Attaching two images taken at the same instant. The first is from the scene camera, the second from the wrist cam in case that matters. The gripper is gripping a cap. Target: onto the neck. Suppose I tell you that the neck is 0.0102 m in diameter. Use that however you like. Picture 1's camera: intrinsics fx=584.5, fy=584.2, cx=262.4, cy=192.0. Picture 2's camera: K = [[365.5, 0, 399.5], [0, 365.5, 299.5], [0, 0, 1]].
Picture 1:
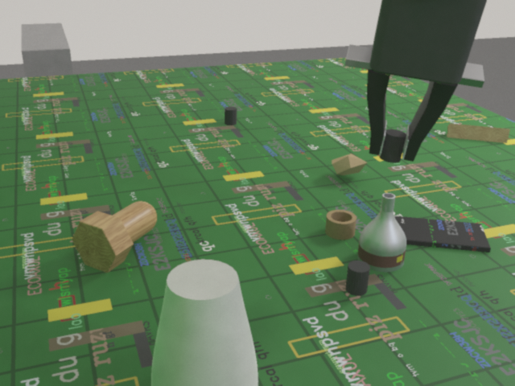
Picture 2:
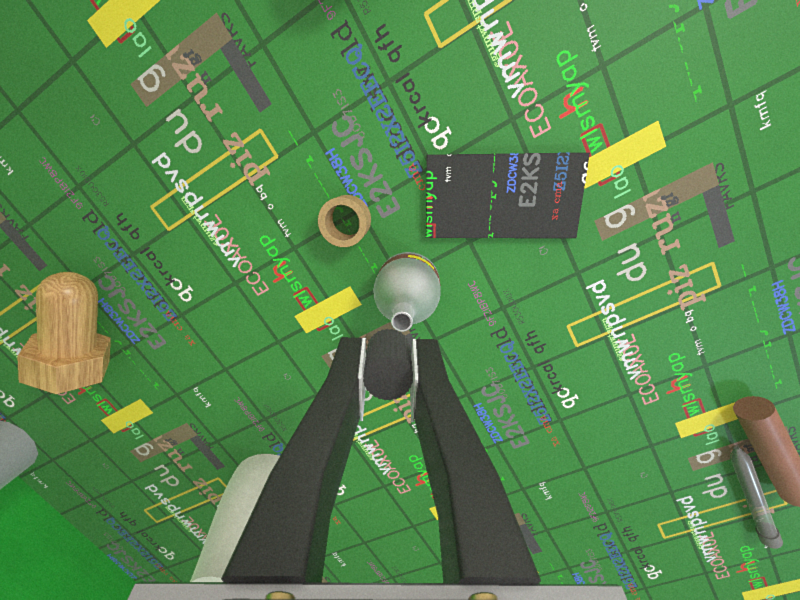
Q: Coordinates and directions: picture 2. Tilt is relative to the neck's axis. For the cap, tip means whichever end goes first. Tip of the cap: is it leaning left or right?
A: Left.
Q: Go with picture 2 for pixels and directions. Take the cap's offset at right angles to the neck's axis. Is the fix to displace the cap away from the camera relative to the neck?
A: Yes
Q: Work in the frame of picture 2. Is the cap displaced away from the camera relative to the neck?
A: No
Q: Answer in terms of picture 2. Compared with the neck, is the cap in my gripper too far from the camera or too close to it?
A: It's too close to the camera.
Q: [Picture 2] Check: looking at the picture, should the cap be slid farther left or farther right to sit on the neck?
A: Farther right
